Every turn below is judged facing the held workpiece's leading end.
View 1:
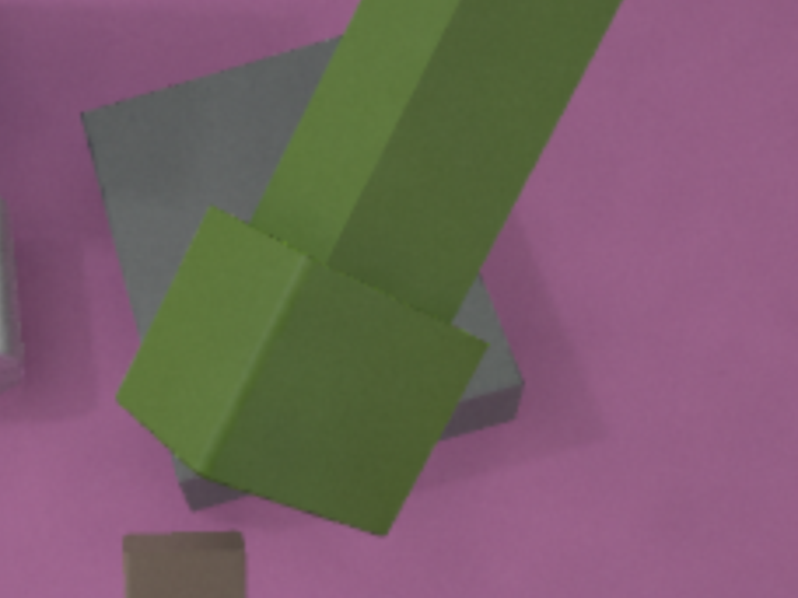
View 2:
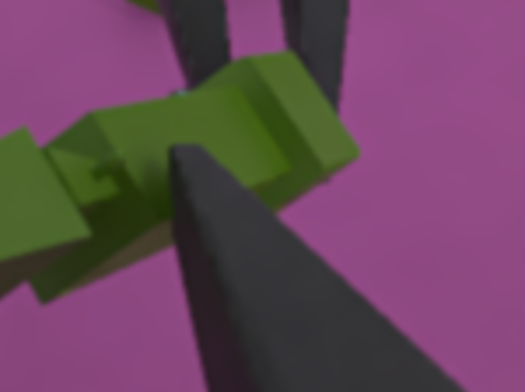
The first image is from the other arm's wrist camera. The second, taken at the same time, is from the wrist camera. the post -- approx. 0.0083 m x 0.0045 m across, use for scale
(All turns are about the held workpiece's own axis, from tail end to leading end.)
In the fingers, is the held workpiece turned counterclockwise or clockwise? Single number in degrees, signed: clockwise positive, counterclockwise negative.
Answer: 32.3

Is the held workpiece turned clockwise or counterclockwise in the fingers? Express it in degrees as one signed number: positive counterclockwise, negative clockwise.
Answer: -32.3
